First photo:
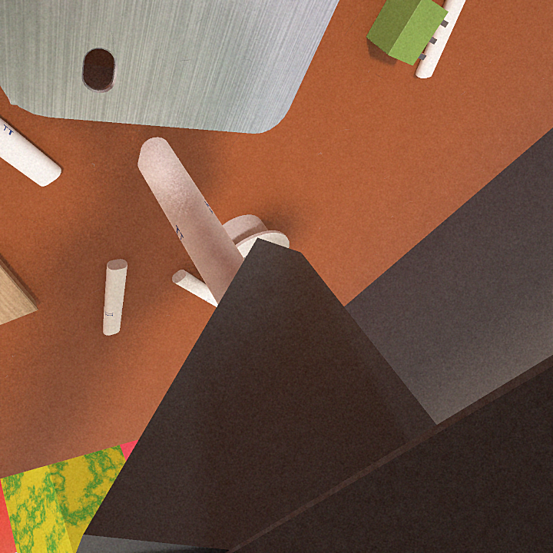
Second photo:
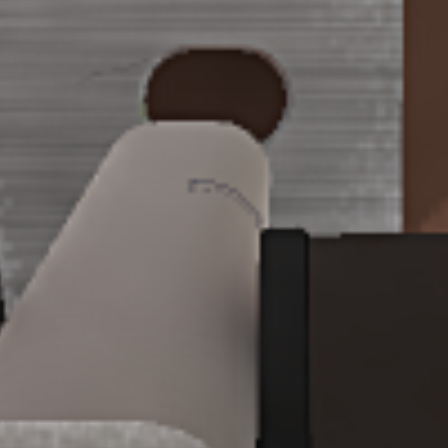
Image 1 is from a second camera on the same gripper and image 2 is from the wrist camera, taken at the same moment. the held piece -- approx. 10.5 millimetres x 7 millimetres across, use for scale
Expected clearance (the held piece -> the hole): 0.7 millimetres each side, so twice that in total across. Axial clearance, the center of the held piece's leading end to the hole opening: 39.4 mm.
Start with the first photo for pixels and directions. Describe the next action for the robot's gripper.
It's lined up and straight, so slide it straight in.
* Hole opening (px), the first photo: [100, 71]
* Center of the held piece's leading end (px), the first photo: [153, 156]
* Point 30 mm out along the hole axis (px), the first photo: [138, 134]
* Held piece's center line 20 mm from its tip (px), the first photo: [188, 212]
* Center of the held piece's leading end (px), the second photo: [187, 176]
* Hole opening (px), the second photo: [215, 100]
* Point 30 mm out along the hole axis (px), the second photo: [198, 154]
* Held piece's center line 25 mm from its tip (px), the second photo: [162, 255]
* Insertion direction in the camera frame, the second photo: [0.01, -0.18, 0.98]
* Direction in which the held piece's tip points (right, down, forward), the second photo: [0.01, -0.18, 0.98]
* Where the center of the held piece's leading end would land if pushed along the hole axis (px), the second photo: [211, 100]
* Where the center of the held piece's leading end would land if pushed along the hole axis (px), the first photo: [100, 70]
